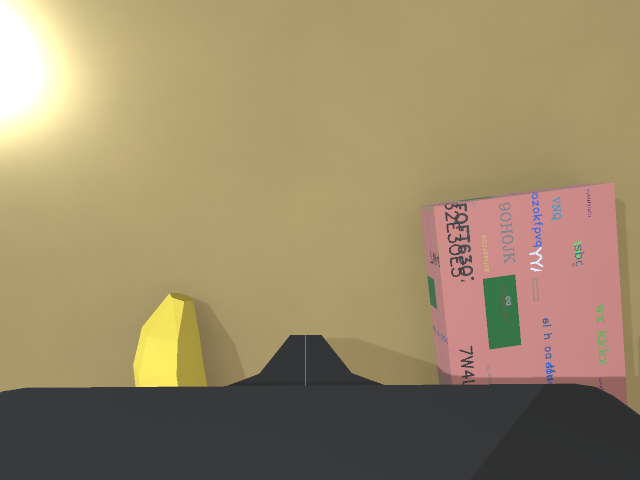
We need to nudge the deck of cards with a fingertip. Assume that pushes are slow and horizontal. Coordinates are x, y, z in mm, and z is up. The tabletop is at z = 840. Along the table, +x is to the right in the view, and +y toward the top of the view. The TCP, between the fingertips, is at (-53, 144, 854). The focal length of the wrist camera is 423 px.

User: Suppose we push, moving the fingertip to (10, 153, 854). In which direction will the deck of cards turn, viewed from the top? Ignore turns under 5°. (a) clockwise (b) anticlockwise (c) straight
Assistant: c

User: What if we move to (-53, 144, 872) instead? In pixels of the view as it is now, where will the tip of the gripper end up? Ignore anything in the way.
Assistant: (305, 366)
